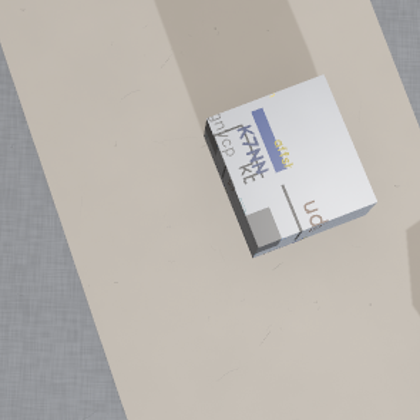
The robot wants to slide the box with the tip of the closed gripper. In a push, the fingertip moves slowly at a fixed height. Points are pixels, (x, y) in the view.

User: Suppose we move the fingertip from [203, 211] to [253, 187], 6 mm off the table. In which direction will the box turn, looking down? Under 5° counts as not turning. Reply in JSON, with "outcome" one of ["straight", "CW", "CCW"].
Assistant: {"outcome": "straight"}
